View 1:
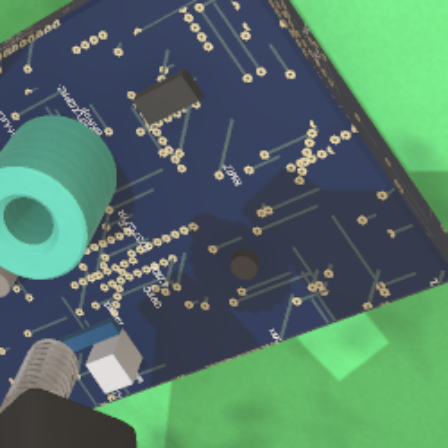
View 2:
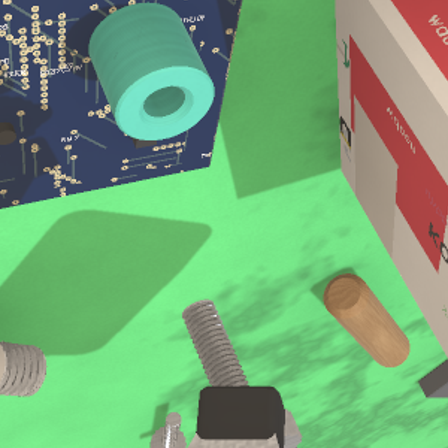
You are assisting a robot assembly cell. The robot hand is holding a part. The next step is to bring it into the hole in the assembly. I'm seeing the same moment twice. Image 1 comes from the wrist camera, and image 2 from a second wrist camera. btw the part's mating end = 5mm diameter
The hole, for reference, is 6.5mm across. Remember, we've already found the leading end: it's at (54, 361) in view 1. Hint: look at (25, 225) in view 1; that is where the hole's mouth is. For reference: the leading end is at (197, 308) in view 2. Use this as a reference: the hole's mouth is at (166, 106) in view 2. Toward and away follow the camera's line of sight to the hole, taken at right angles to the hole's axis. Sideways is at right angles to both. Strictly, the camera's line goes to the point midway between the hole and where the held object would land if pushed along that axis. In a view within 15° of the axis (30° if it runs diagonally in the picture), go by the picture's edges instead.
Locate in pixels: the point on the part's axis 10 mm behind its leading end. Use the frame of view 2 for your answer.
(223, 370)
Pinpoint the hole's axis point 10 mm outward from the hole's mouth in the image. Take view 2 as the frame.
(189, 156)
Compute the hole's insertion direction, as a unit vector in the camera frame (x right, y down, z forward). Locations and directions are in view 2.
[-0.39, -0.76, 0.51]
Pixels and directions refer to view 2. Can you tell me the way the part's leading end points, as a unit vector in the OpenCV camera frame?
[-0.40, -0.78, 0.48]
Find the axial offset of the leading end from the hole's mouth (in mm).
27 mm
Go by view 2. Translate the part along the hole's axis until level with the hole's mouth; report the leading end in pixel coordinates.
(139, 166)
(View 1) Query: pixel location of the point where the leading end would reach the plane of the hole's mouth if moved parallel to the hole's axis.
(125, 209)
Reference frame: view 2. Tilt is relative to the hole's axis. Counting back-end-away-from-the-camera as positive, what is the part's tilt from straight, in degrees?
3 degrees
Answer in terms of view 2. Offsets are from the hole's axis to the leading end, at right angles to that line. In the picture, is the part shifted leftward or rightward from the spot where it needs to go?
It's shifted leftward.
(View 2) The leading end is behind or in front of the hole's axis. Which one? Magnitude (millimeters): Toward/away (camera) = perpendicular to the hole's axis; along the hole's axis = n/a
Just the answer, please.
behind, 11 mm
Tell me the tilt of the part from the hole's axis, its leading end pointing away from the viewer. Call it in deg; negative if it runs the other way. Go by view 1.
3
